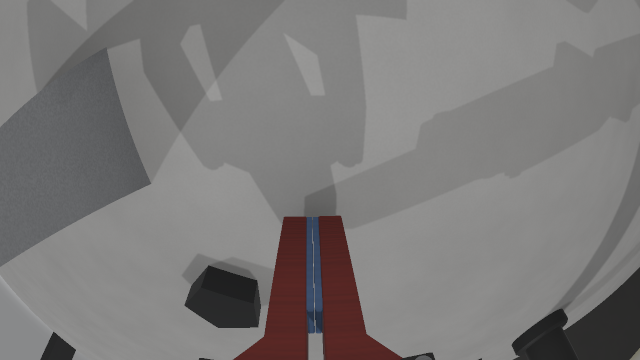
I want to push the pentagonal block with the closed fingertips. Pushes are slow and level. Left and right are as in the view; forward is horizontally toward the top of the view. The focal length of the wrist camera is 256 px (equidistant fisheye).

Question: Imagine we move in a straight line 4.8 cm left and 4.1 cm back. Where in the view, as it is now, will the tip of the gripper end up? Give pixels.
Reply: (216, 293)

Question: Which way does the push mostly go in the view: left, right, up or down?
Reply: left

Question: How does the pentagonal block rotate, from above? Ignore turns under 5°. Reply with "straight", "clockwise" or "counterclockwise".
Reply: counterclockwise

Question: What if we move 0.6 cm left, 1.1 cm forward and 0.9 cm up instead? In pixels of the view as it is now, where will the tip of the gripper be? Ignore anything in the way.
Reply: (292, 226)

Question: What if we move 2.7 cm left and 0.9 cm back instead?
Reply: (242, 250)
